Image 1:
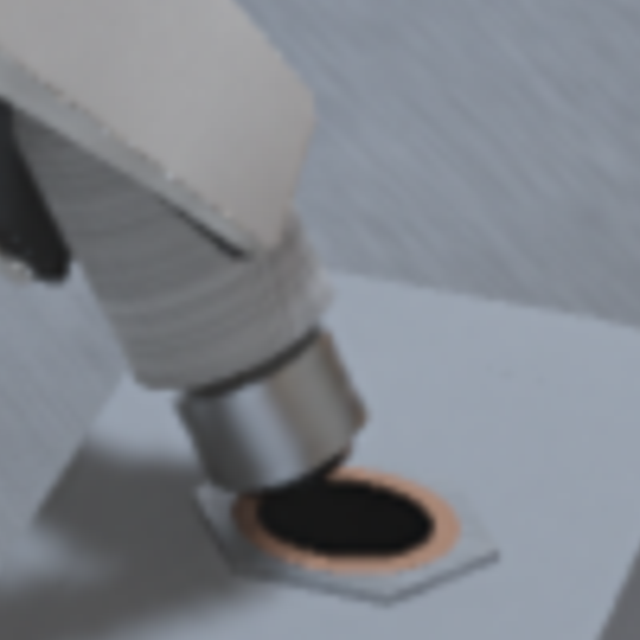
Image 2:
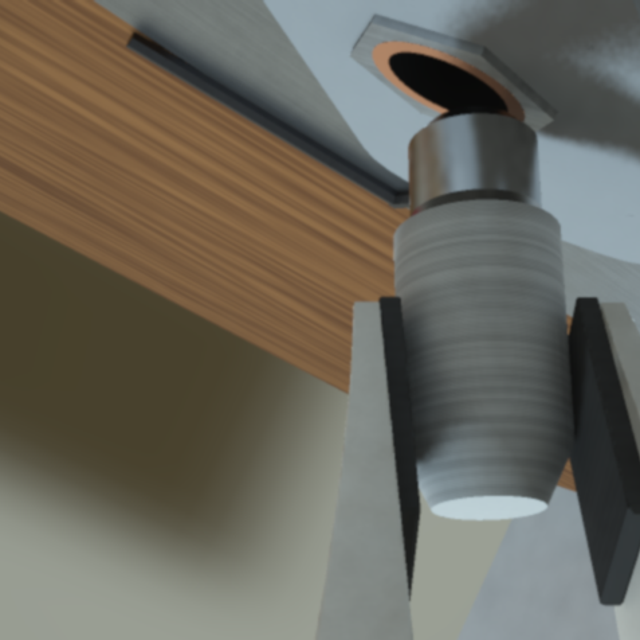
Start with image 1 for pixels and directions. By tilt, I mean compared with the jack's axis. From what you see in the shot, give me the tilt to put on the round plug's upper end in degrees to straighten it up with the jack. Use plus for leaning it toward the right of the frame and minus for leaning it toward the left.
28°
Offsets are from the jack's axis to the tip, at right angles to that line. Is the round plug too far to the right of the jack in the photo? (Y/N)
N
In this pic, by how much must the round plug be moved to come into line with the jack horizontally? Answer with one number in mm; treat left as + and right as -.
-4.4 mm
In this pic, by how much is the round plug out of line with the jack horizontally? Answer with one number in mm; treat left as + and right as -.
+4.4 mm
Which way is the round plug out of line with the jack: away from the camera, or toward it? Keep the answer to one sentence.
It is out of line away from the camera.
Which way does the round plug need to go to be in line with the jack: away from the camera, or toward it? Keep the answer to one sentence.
It needs to go toward the camera.
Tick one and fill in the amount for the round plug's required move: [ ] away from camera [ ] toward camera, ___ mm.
Toward camera, 2.0 mm
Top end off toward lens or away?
away
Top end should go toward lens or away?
toward
